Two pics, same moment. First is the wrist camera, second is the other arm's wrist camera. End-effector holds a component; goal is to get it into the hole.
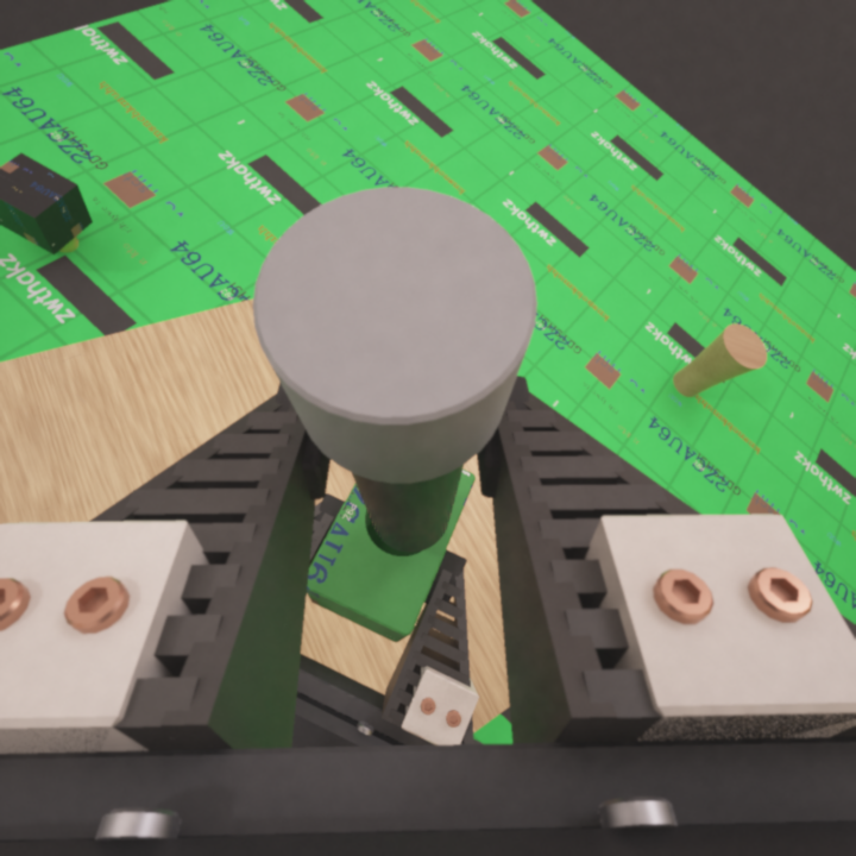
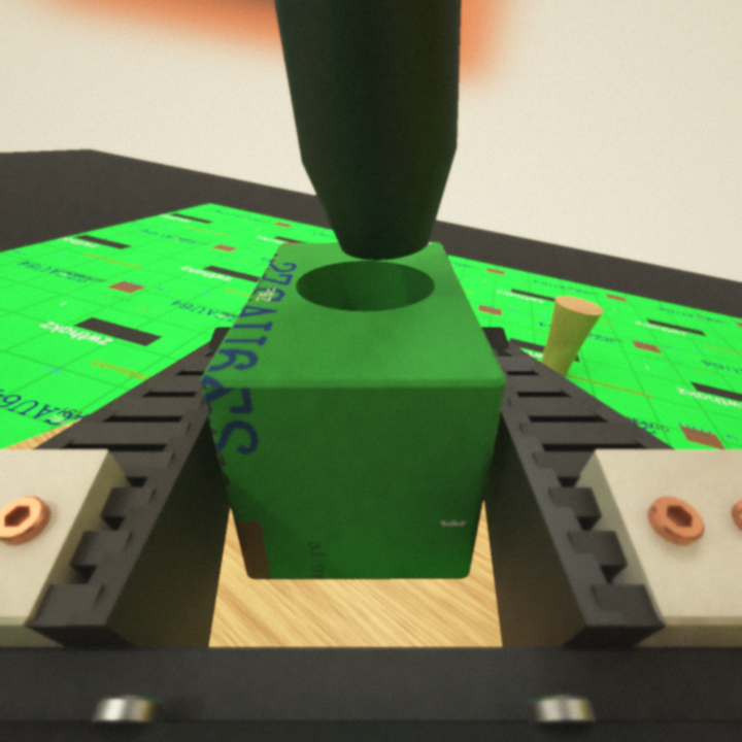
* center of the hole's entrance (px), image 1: (402, 519)
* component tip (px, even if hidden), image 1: (411, 522)
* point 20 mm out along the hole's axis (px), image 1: (409, 500)
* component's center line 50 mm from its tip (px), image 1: (408, 474)
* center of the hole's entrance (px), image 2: (365, 282)
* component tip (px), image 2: (384, 241)
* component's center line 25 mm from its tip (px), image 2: (370, 45)
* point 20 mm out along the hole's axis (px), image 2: (364, 152)
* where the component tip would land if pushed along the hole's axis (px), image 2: (384, 286)
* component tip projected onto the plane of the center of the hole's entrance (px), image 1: (409, 528)

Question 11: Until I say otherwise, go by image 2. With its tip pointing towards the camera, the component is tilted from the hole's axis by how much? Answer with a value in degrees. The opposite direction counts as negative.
-6

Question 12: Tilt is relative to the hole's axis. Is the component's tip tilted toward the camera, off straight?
No.

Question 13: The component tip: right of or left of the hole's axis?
right

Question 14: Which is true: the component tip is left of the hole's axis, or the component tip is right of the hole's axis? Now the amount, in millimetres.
right, 3.2 mm

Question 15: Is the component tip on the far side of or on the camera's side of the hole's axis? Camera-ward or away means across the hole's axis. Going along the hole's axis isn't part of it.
camera's side

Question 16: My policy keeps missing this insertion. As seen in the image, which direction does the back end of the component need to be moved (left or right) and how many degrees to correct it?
Right, 5 degrees

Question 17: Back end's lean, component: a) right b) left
b

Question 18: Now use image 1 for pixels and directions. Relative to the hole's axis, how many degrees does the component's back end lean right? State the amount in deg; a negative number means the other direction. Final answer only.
-5

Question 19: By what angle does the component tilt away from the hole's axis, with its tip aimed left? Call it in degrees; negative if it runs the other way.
-5

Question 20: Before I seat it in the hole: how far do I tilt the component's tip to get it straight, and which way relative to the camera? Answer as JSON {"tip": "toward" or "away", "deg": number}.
{"tip": "toward", "deg": 6}

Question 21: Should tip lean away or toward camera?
toward
